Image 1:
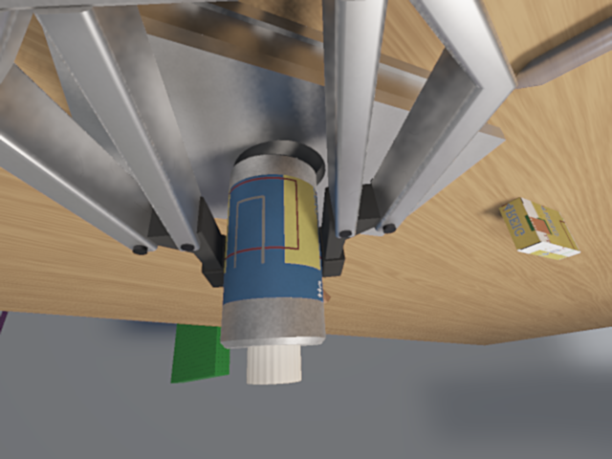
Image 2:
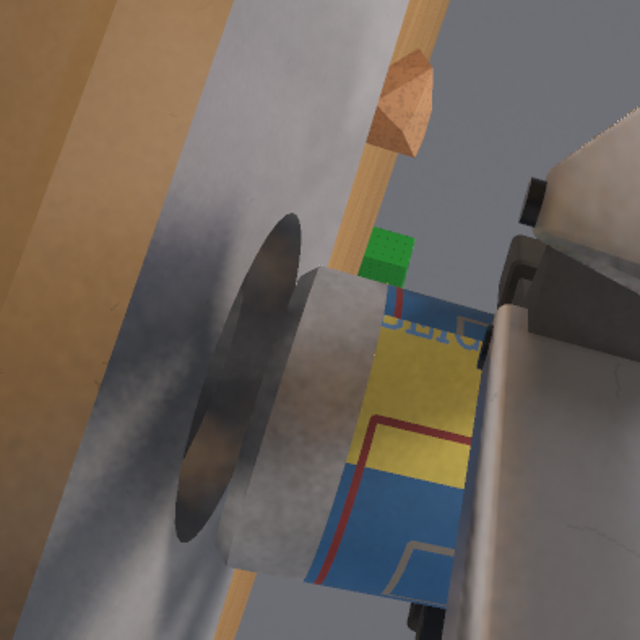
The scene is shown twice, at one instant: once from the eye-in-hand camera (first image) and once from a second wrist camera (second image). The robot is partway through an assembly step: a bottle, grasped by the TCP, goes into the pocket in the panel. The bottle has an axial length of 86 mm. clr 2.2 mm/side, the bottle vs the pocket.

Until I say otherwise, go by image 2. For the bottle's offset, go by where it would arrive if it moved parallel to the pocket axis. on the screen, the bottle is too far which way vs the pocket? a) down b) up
a

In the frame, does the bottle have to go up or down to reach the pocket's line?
It has to go up in the frame.

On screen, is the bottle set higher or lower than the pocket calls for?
lower

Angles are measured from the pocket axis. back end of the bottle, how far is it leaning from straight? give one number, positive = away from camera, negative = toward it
+6°
